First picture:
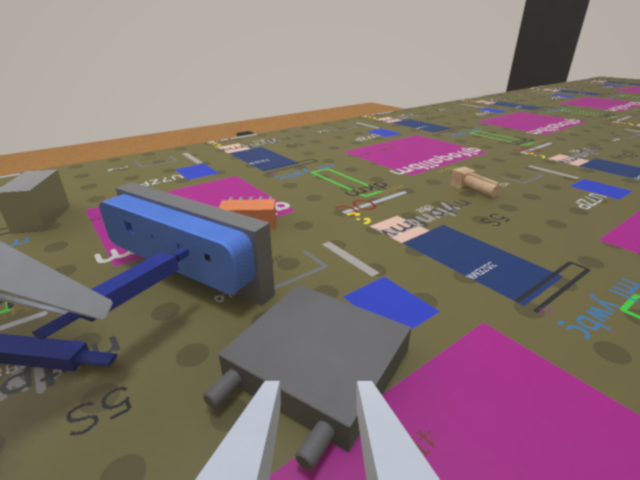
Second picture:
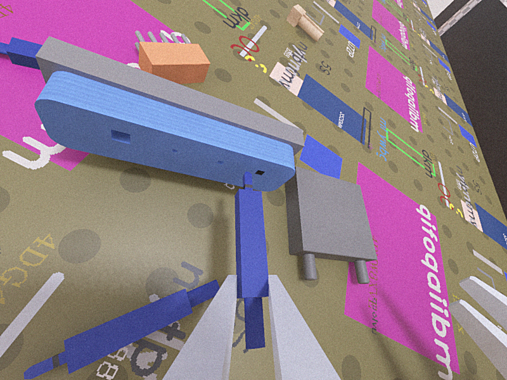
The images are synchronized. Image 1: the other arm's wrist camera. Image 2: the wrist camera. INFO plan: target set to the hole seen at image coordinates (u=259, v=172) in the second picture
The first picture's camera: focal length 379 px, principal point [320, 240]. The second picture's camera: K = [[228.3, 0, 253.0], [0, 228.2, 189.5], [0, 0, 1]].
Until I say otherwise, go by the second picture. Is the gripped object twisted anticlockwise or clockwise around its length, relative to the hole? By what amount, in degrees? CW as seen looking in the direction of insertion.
Hard to tell from this view: somewhere between 0° and 34° anticlockwise. A closer look or another angle would help.
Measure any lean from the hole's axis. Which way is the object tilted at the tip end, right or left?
Left
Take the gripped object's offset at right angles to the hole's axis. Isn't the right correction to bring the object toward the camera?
No
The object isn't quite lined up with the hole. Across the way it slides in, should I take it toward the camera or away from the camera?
away
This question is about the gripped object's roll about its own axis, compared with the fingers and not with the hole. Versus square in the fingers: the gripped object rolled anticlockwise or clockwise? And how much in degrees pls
Can't tell exactly from this view: probably between 33° clockwise and 2° anticlockwise. A closer look or another angle would help.
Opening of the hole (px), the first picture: [207, 257]
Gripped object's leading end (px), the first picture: [187, 250]
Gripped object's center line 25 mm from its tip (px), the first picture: [145, 274]
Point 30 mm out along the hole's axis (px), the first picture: [156, 287]
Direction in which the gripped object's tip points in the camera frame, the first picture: [0.49, -0.40, 0.78]
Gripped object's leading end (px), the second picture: [246, 172]
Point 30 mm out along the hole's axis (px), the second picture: [260, 228]
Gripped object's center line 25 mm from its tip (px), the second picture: [249, 221]
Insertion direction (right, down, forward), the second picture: [0.00, -0.89, 0.46]
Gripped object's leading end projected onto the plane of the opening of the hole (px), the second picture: [247, 165]
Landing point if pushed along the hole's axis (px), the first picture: [194, 247]
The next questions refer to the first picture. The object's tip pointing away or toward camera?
away
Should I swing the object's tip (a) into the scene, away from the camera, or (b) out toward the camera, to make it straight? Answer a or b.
b
